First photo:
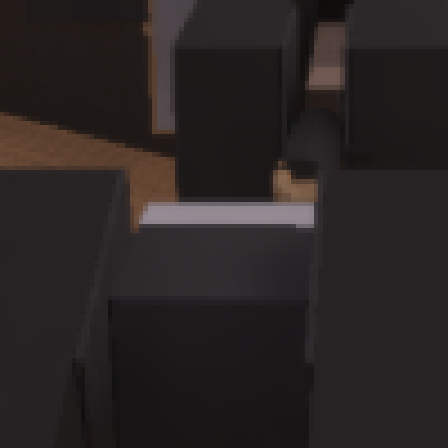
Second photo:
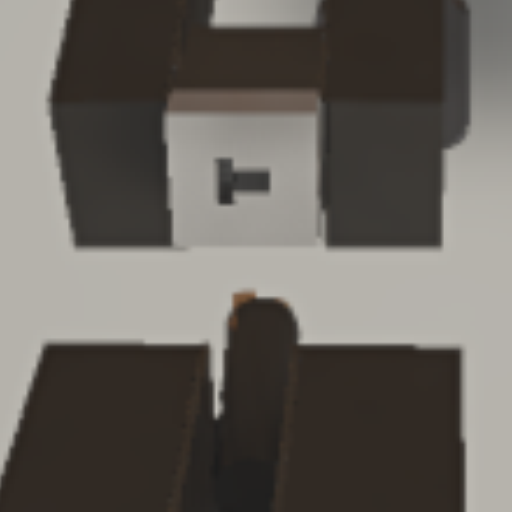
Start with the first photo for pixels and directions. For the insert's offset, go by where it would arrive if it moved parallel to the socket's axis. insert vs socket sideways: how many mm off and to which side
4.1 mm, right
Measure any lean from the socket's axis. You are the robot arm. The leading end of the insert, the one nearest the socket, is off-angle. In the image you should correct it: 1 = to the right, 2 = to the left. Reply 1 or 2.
1
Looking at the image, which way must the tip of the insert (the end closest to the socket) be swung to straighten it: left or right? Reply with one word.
right
